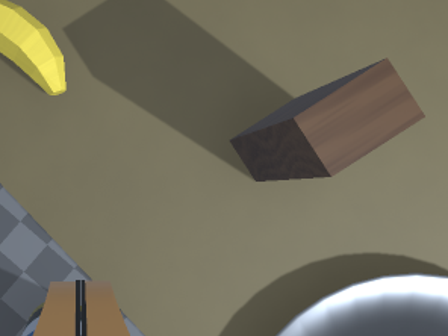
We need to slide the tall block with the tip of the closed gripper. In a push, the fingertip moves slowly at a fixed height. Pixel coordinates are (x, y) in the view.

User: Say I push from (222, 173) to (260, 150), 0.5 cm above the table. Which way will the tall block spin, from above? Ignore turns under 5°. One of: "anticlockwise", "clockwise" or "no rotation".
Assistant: no rotation
